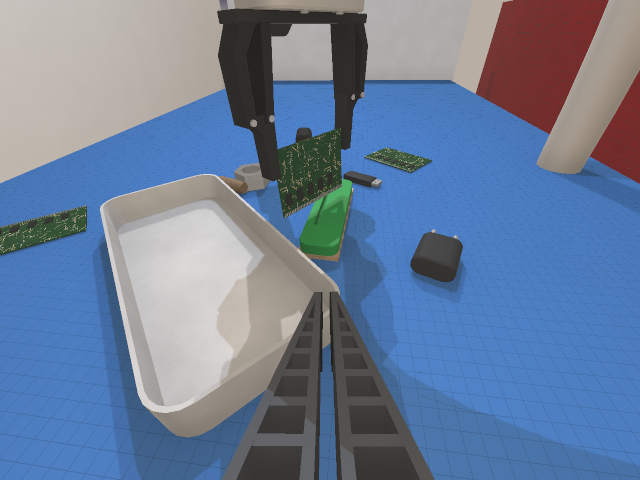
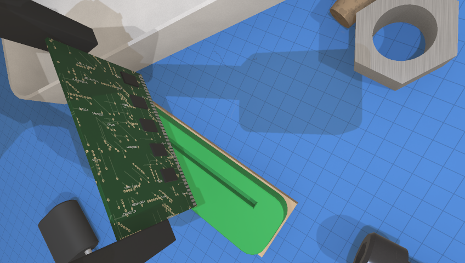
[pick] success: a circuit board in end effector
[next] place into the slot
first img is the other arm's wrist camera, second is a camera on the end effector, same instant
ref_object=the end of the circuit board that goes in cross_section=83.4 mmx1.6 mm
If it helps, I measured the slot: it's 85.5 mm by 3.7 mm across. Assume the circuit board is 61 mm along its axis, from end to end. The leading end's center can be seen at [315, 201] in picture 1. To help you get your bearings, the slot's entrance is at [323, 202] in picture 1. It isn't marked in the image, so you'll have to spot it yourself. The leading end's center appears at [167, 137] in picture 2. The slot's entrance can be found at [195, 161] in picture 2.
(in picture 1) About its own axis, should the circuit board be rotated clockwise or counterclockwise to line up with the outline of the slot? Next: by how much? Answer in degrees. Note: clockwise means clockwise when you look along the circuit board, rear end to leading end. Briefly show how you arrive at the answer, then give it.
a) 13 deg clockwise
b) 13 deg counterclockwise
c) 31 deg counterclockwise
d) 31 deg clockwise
Across its leading end, its midline runs from [285, 217] to [340, 187]
Matched to the slot, that would run from [305, 221] to [322, 184]
So it's rolled about 31° clockwise
Answer: c

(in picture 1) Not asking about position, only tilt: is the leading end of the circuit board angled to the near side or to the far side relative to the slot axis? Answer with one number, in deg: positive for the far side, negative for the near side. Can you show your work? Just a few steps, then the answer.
If it were straight, the circuit board would be seen about 61° from end-on
It's seen about 64° from end-on
Its rear end leans 64 - 61 = 3° to the far side, so its leading end points to the near side
Answer: -3

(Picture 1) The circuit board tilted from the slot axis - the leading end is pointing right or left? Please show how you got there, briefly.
Leading end at [315, 201]
50 mm back along its center line: [310, 150]
If it were straight, that would be at [313, 151]
The difference has a component of 3.0 px left
At about 1.12 px/mm, that's 3.0 / 1.12 = 2.7 mm
Its rear end leans asin(2.7 / 50) = 3° that way, so its leading end points right
Answer: Right

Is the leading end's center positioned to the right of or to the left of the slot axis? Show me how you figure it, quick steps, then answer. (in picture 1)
Leading end at [315, 201], slot at [323, 202]
Gap along the axis ≈ 10.7 mm
Pushed straight in, it lands at [315, 210]
Its miss has a component of 8.3 px left
Scale that way ≈ 0.95 px/mm
Offset = 8.3 / 0.95 = 8.7 mm
Answer: Left

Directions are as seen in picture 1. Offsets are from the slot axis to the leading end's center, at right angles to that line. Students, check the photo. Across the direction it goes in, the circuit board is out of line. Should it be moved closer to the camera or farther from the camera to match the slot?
Farther

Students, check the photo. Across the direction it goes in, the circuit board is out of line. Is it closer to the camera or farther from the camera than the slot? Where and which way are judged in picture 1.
Closer

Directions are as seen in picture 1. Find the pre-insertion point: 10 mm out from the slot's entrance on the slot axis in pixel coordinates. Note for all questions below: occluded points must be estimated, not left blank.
[323, 193]

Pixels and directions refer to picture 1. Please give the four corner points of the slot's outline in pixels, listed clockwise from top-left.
[328, 184], [331, 184], [317, 224], [313, 224]

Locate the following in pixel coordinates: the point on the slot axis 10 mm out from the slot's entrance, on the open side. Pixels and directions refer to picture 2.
[186, 162]

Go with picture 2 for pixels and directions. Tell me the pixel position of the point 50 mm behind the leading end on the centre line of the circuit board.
[100, 133]

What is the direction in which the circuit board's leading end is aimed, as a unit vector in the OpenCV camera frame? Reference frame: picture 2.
[0.31, 0.05, 0.95]

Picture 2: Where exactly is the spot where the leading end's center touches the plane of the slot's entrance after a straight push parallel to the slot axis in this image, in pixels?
[177, 137]

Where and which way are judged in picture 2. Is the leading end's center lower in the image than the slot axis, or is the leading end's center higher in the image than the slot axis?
Higher

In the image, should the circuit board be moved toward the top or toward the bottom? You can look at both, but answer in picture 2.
Bottom

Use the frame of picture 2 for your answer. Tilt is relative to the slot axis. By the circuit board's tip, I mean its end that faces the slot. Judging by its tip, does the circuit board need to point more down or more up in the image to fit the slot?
up

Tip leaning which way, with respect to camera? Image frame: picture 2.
Away from the camera.

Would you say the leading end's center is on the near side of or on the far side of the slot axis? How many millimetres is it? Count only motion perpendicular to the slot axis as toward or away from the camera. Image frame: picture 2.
Far side, 11.3 mm

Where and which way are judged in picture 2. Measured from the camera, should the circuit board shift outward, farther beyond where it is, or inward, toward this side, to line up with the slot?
Inward
